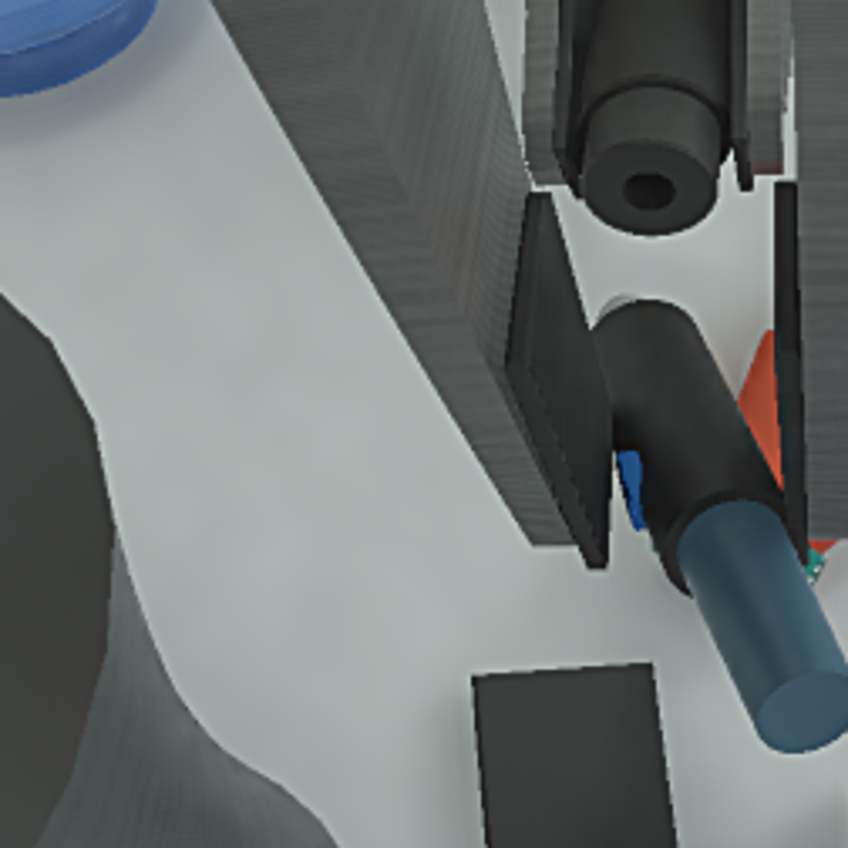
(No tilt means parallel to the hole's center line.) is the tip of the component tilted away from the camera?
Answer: yes
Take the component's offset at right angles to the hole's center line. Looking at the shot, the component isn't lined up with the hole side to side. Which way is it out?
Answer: Left
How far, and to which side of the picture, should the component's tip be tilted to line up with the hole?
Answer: 14° to the right
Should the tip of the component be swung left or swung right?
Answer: It should be swung right.
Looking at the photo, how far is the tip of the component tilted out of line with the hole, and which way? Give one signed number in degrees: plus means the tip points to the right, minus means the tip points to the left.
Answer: -14°
